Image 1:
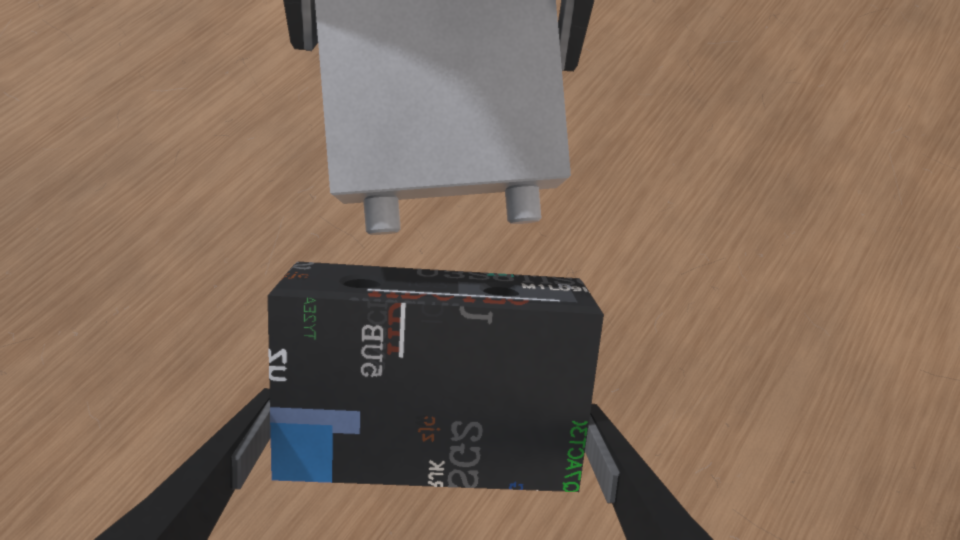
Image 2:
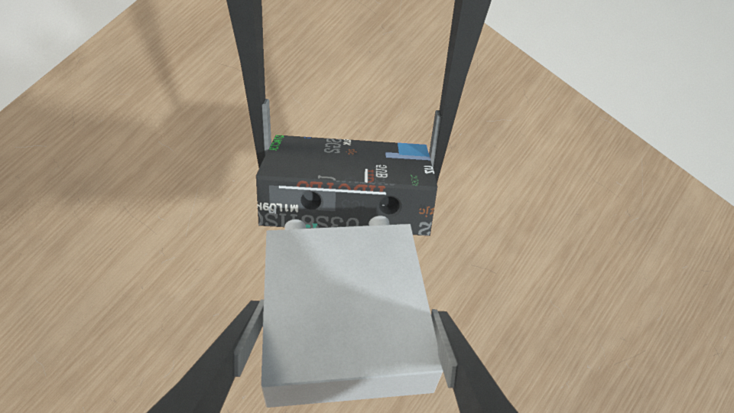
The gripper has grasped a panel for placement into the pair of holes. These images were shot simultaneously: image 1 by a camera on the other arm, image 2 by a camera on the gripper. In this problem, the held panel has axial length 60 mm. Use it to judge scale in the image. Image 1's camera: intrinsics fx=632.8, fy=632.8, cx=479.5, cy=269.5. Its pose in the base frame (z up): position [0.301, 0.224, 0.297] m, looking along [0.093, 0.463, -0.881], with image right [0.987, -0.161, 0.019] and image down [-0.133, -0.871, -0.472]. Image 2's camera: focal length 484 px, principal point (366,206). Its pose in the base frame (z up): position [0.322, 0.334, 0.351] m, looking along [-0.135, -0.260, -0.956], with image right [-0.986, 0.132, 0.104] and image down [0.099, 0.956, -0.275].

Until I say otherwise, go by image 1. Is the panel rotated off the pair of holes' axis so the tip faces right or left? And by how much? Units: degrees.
Right, 8°
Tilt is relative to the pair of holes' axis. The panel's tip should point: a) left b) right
a
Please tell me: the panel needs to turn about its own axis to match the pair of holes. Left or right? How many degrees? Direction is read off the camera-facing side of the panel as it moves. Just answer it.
Left, 1°
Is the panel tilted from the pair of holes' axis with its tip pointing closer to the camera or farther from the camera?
Closer
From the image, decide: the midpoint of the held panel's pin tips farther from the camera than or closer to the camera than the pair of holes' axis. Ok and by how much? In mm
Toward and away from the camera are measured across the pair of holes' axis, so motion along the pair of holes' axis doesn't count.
Farther, 1.2 mm
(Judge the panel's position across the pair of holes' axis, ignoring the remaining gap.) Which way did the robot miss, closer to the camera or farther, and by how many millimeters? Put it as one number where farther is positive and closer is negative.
+1.2 mm
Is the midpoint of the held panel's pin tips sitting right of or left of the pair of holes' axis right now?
Right
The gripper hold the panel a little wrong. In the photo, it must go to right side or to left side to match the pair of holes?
Left side
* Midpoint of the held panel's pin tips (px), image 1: (454,227)
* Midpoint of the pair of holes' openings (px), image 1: (432,285)
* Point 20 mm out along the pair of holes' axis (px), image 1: (437,191)
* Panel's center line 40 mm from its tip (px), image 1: (438,38)
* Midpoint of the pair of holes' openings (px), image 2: (350,204)
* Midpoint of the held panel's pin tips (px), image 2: (337,223)
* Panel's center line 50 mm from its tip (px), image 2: (350,356)
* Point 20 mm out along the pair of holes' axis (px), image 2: (347,232)
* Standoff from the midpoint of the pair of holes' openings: 12.5 mm
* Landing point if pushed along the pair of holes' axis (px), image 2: (339,206)
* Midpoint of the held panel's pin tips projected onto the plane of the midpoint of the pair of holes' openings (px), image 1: (450,284)
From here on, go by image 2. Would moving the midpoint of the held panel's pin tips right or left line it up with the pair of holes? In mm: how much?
Right, 3.9 mm
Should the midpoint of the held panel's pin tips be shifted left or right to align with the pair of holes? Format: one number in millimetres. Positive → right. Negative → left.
3.9
